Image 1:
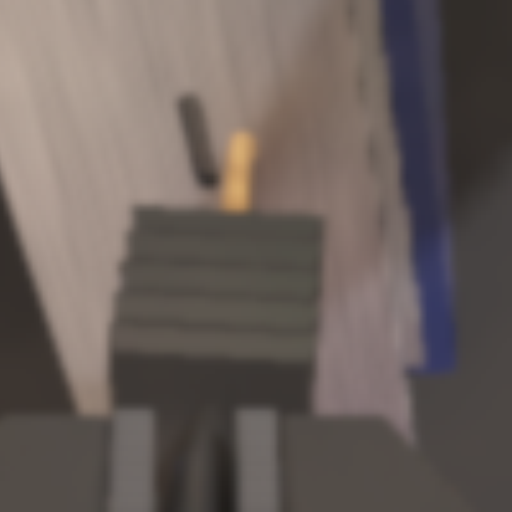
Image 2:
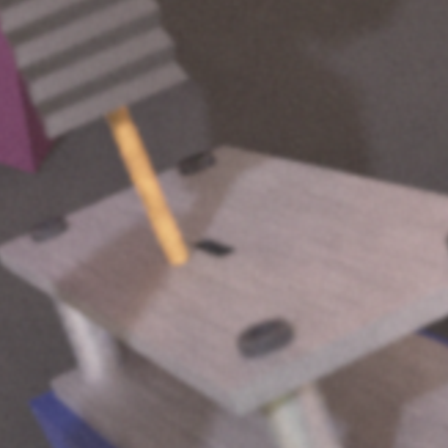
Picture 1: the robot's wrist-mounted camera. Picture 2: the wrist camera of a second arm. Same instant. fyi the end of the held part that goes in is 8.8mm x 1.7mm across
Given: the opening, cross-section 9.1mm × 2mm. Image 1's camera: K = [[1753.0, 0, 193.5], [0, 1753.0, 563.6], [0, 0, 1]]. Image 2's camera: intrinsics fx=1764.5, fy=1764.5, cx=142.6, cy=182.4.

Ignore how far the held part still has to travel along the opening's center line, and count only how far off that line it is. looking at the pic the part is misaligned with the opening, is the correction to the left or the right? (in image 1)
to the left
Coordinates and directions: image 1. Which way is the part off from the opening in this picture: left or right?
right
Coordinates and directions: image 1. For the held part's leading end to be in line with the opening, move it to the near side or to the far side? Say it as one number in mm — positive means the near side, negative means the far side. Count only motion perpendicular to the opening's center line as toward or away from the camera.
2.3
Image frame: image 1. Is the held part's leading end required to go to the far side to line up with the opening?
No
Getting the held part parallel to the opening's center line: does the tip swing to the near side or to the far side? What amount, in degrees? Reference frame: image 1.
4 degrees to the near side
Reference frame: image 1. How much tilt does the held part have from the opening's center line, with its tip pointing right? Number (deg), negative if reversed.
-1
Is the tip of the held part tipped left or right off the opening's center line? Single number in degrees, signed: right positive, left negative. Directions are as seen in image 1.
-1
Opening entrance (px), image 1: [198, 142]
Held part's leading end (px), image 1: [240, 178]
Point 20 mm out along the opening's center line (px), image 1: [166, 310]
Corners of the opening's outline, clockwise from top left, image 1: [174, 95], [200, 92], [221, 187], [197, 190]
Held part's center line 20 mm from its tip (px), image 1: [222, 333]
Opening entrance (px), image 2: [213, 248]
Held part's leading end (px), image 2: [174, 251]
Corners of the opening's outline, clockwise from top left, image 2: [189, 246], [207, 237], [239, 250], [220, 258]
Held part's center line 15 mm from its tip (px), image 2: [115, 110]
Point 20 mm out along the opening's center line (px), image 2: [138, 51]
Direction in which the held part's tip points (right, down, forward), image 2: [0.38, 0.89, 0.27]
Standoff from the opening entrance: 0.4 mm
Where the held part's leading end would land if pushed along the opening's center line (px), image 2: [176, 255]
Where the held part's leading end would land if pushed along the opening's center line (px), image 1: [241, 174]
